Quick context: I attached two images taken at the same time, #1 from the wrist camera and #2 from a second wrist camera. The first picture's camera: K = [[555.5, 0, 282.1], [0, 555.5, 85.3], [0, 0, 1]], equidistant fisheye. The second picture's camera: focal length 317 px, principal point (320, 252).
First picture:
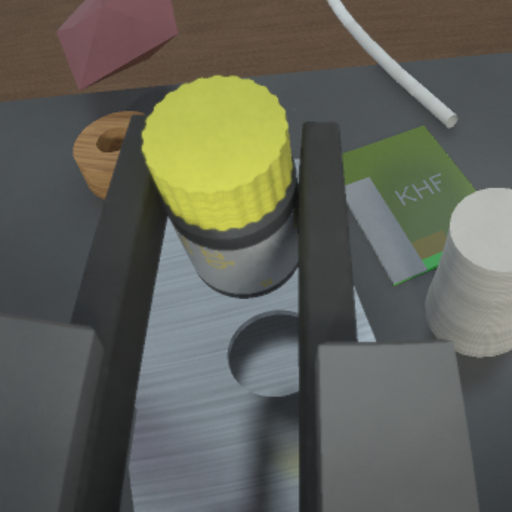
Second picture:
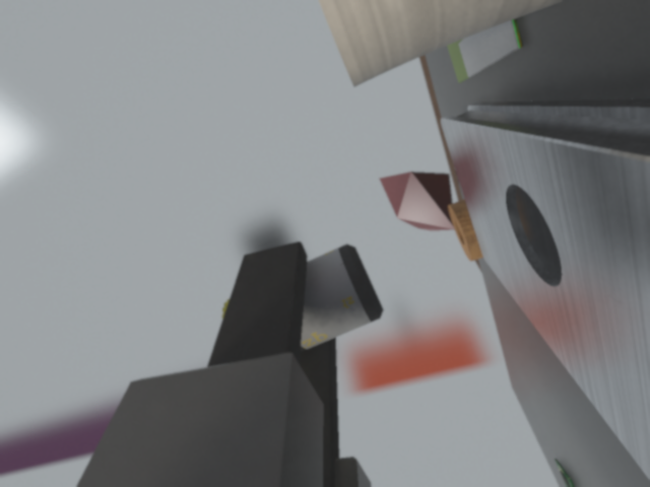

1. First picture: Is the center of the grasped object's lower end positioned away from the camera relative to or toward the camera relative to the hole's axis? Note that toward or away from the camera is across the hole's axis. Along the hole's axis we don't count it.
away

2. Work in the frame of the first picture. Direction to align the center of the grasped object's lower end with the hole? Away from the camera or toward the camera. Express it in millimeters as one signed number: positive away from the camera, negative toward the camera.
-4.6

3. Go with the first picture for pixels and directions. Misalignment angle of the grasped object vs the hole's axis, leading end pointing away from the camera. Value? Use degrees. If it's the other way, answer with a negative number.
11

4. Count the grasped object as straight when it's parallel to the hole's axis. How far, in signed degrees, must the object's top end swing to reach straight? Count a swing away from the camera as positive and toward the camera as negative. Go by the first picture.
+11°
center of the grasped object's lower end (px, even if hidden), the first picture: (247, 250)
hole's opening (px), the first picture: (276, 351)
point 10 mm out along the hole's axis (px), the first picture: (270, 336)
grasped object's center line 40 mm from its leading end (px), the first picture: (218, 147)
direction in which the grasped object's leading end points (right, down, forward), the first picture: [0.07, 0.67, 0.74]
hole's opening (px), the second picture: (530, 235)
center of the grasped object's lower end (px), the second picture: (369, 277)
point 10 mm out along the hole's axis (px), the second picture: (490, 248)
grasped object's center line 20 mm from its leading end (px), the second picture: (311, 302)
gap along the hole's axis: 44.3 mm
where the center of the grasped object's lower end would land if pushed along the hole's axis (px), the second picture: (521, 225)
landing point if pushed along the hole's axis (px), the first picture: (275, 337)
